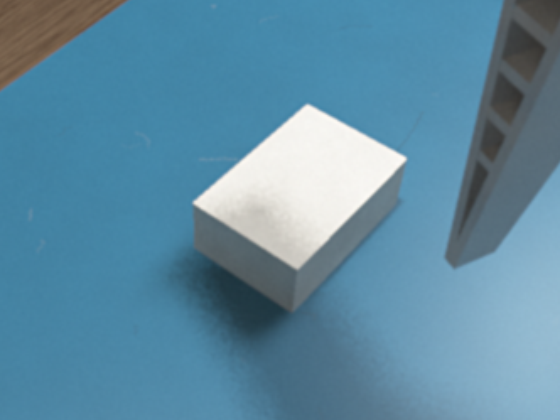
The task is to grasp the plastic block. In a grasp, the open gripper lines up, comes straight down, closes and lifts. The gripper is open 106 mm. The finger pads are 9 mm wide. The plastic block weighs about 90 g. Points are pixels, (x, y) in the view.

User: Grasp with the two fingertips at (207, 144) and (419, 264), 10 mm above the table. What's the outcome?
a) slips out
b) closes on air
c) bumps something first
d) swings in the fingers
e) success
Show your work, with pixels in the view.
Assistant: Way in: clear.
The fingers overlap it by 18 mm from their tips.
Width at the pads: 49 mm
Once gripped, the pads press on it head-on.
Weight: about 90 g
Center of mass: (300, 203), 6 mm horizontally from the middle of where it's gripped
The pads can hold that.
Answer: e
